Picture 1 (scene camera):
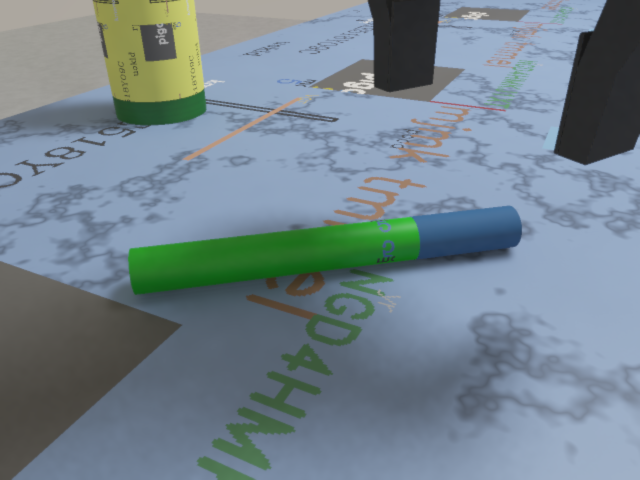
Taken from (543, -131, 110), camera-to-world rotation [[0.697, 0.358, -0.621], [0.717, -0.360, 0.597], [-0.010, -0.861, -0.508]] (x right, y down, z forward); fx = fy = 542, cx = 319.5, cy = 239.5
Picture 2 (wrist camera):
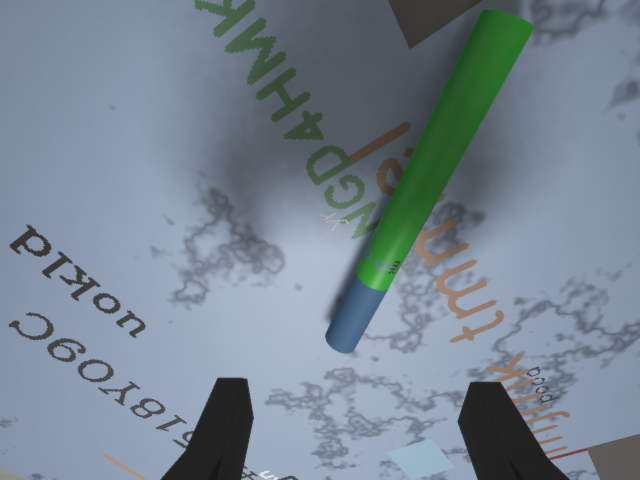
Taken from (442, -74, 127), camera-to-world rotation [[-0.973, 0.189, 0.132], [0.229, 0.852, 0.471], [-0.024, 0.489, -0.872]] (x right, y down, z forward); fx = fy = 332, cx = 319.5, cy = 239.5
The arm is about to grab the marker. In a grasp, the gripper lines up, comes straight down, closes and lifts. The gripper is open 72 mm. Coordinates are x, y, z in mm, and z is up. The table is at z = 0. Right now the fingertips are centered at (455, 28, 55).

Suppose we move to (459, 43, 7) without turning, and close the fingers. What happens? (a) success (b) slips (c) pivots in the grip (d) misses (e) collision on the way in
a

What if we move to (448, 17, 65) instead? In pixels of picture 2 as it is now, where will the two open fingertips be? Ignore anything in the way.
(254, 399) and (497, 403)

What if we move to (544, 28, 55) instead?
(29, 427) and (218, 431)

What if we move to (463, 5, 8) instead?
(239, 270) and (404, 271)

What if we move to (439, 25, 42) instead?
(298, 354) and (496, 357)

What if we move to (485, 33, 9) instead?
(214, 325) and (363, 327)

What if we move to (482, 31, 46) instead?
(192, 388) and (381, 391)

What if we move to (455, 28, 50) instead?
(253, 385) and (458, 389)
